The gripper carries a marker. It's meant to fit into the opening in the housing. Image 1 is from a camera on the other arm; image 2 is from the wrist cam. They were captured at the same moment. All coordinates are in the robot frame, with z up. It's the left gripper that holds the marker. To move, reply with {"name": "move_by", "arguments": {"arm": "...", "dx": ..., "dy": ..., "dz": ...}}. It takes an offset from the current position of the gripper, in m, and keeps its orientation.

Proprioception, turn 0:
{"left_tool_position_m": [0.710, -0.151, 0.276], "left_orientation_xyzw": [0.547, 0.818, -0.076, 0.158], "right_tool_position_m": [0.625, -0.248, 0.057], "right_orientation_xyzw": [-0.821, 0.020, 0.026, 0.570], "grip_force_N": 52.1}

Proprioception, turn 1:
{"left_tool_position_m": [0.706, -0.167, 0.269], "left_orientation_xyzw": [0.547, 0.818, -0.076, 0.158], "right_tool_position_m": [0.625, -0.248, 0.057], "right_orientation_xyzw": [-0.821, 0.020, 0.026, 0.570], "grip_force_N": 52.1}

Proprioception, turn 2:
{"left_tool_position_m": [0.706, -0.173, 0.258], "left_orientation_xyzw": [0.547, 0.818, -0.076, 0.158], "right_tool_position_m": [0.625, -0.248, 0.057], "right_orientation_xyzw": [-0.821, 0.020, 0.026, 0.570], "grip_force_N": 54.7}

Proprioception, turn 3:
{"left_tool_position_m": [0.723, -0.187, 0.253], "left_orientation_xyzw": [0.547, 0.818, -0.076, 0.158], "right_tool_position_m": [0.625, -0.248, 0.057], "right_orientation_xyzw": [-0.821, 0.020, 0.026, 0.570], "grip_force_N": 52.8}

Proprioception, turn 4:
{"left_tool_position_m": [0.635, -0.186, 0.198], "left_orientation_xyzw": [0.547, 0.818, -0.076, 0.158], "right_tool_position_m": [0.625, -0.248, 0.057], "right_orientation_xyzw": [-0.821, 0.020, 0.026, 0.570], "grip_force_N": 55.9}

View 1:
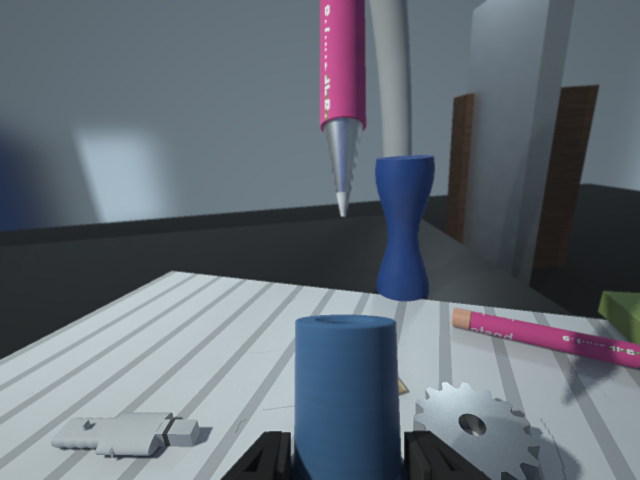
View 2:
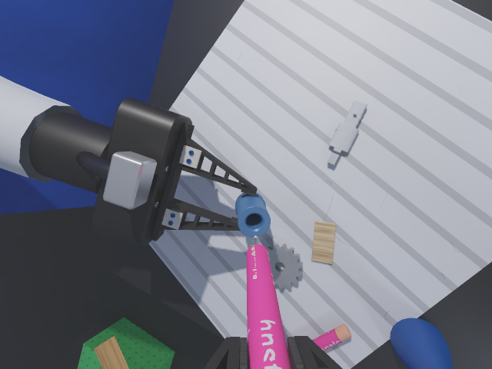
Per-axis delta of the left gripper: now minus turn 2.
[-0.071, -0.013, -0.060]
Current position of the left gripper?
[0.635, -0.186, 0.198]
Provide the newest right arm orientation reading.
[-0.821, 0.020, 0.026, 0.570]
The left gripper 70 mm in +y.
{"name": "move_by", "arguments": {"arm": "left", "dx": 0.000, "dy": 0.070, "dz": 0.000}}
